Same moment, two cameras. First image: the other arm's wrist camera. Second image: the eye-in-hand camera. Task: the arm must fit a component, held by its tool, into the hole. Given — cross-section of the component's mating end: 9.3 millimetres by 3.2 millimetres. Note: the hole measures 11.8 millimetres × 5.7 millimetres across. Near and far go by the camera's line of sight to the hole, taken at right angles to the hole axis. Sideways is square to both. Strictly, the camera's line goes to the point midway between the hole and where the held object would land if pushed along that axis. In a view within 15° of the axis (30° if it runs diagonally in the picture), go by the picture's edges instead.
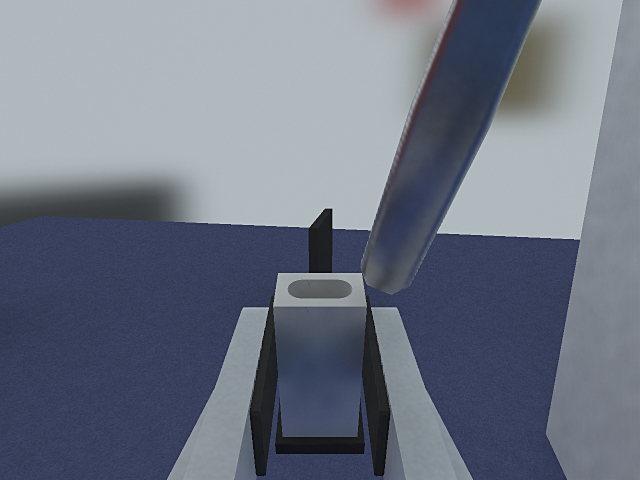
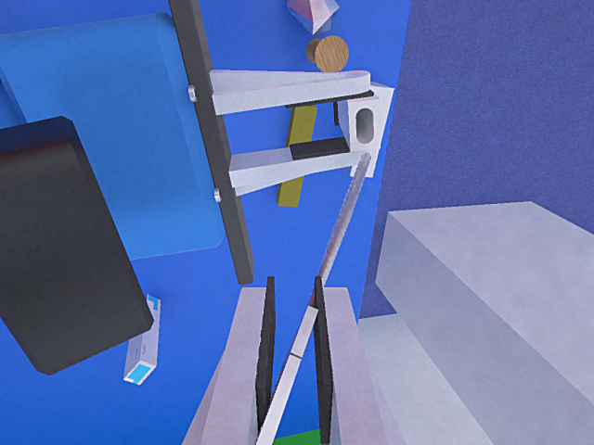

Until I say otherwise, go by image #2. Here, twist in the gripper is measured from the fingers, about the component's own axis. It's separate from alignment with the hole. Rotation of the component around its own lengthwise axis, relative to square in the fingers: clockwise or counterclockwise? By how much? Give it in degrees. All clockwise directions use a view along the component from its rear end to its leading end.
Clockwise, 14 degrees
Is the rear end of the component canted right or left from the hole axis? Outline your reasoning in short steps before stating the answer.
Leading end at (365, 159)
50 mm back along its center line: (327, 260)
If it were straight, that would be at (403, 240)
The difference has a component of 77.2 px left
At about 4.35 px/mm, that's 77.2 / 4.35 = 17.7 mm
Its rear end leans asin(17.7 / 50) = 21° that way, so its leading end points right
=> Left
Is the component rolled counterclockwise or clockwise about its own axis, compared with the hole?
Clockwise
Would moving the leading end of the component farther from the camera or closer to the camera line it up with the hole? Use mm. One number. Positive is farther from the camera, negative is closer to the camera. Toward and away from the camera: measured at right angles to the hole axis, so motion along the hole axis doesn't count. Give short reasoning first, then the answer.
Image #2: leading end at (365, 159), hole at (364, 126)
Image #1: leading end at (380, 285), hole at (320, 288)
Let g be the gap along the axis, d the offset away from image #2's camera, and s the offset to the right in image #2
s ≈ -4.8 mm
In image #2 it looks 9.3 mm out along the axis: 0.33 g + 0.94 d + 0.05 s = 9.3
In image #1 it looks 0.5 mm out along the axis: 0.8 g + 0.24 d + 0.55 s = 0.5
Solving: g = 1.0 mm, d = 9.8 mm
=> -9.8
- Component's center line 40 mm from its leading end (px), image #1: (464, 79)
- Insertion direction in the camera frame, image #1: [0.00, 0.86, 0.51]
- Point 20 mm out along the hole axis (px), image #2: (377, 147)
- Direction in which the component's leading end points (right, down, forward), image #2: [0.31, -0.60, 0.74]
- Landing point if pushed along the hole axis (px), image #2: (364, 158)
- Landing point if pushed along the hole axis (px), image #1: (380, 290)
